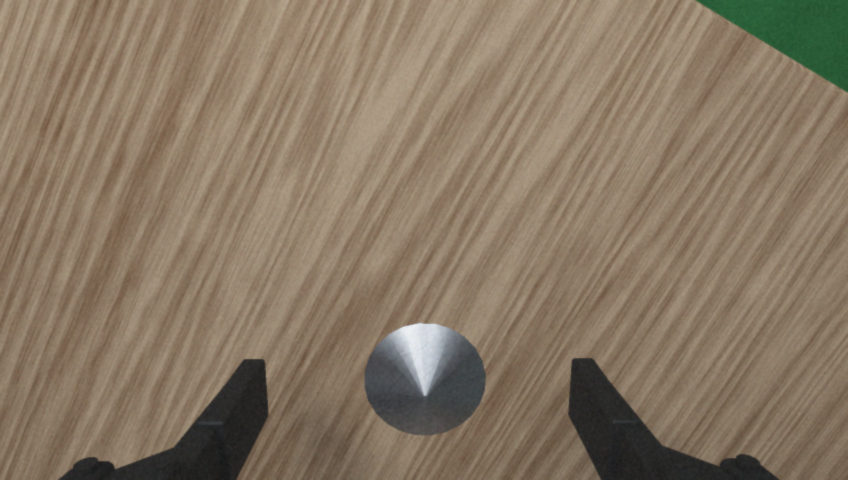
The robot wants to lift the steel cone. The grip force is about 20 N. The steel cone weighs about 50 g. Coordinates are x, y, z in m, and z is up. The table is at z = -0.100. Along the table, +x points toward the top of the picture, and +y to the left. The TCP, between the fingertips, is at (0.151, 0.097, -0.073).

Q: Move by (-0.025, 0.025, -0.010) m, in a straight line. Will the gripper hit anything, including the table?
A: No

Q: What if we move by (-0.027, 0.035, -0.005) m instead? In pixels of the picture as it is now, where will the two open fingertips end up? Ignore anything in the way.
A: (171, 454) and (455, 453)

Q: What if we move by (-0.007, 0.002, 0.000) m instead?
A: (262, 408) and (562, 407)
